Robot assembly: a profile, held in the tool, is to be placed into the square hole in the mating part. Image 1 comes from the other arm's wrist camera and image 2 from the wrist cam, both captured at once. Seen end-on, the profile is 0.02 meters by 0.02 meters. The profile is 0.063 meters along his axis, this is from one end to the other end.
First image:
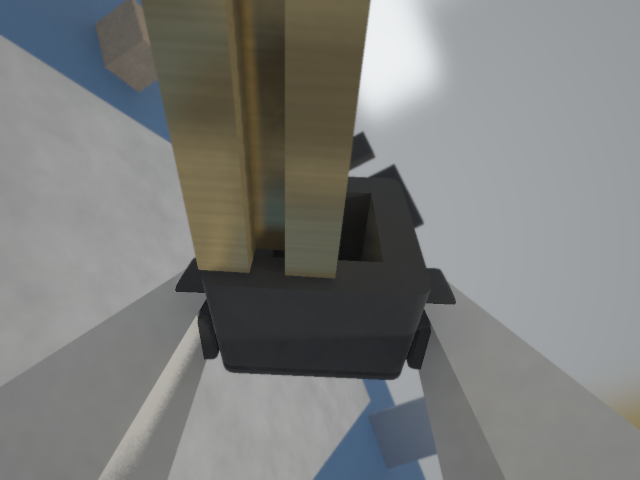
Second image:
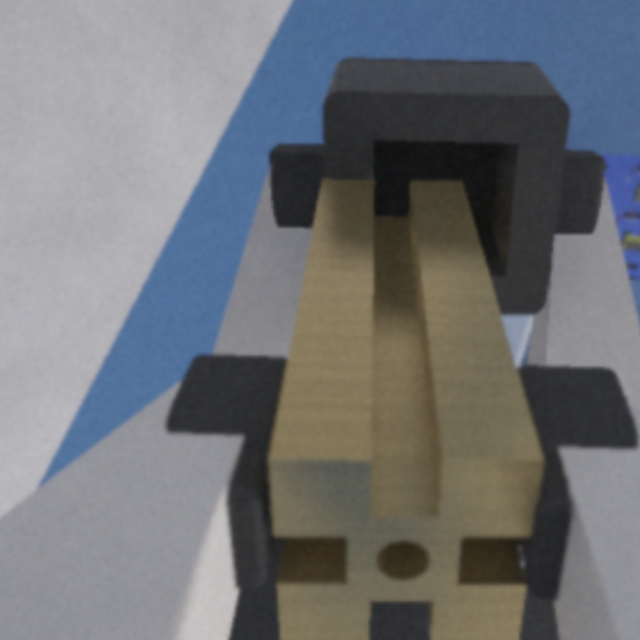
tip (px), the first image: (275, 232)
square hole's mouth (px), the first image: (319, 220)
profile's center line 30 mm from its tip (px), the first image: (271, 23)
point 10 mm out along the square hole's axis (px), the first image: (321, 170)
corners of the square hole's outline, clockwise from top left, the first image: (269, 188), (371, 193), (383, 262), (251, 256)
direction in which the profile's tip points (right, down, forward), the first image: [-0.06, 0.77, 0.63]
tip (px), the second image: (390, 244)
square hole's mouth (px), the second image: (441, 211)
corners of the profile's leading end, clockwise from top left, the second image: (322, 179), (461, 181), (453, 304), (325, 303)
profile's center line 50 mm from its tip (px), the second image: (399, 456)
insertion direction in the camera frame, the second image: [0.01, -0.47, 0.88]
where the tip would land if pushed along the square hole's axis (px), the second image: (390, 242)
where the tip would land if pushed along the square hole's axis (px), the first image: (275, 236)
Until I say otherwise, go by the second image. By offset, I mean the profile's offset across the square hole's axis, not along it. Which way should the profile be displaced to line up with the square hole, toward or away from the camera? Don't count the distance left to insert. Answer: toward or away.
toward
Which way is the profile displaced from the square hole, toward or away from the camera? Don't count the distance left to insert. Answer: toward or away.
away
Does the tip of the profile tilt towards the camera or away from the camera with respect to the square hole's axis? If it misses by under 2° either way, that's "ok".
ok
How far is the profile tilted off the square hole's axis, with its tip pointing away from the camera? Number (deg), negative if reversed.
1
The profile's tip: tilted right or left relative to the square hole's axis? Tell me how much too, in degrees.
left, 1°
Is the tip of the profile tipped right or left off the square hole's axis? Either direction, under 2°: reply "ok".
ok
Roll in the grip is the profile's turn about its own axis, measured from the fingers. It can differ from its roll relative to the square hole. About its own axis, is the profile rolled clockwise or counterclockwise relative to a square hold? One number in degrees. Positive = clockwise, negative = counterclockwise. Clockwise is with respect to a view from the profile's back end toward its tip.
0
